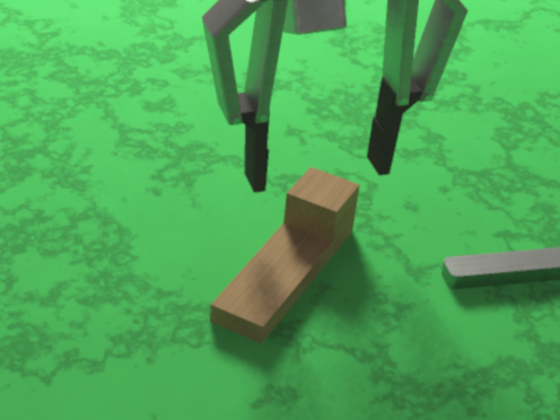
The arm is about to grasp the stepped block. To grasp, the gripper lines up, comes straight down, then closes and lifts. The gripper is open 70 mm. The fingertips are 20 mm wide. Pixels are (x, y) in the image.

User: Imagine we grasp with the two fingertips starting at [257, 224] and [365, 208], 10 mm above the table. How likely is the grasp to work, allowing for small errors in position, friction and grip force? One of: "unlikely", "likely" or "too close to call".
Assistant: too close to call
